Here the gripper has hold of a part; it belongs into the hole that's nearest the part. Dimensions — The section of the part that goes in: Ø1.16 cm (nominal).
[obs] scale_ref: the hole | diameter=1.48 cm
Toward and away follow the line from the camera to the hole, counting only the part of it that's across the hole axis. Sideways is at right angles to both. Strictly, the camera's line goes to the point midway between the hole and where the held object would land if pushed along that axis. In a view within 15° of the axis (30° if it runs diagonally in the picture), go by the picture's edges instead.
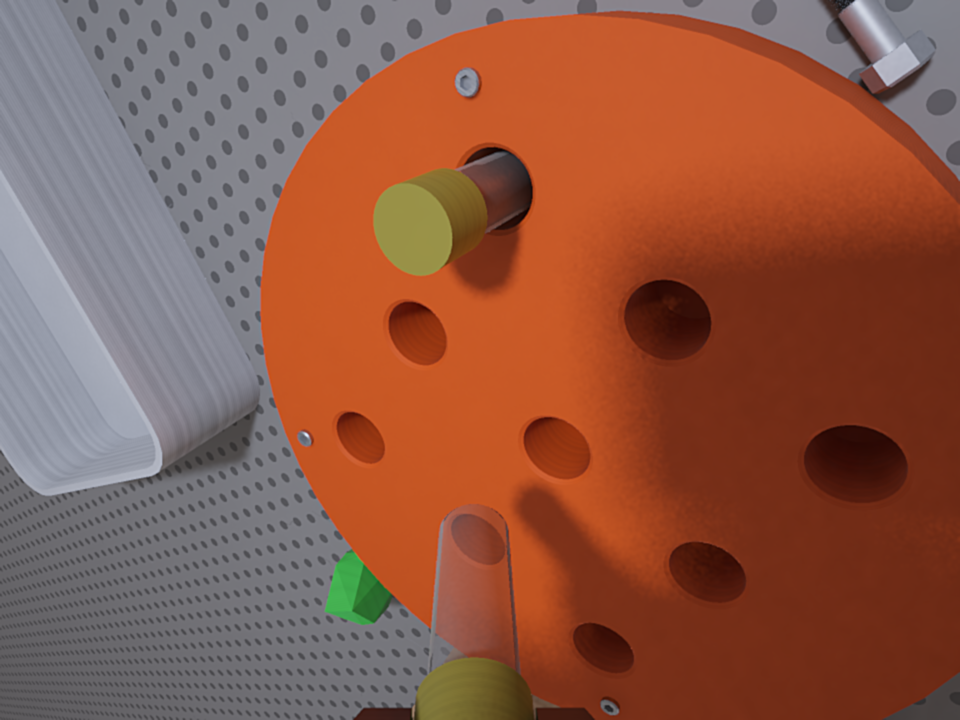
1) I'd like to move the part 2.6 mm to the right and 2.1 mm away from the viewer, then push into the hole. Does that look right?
Not yet. Tilt the part's rear end 21° to the left and 22° away from the viewer, pivoting on its tip. Then make that move, and push it straight in.

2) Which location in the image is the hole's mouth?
(554, 450)

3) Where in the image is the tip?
(474, 530)

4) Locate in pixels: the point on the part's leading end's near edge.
(487, 506)

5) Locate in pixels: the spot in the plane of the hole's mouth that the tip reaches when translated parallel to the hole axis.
(549, 436)

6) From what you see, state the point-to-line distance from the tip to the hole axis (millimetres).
3.4
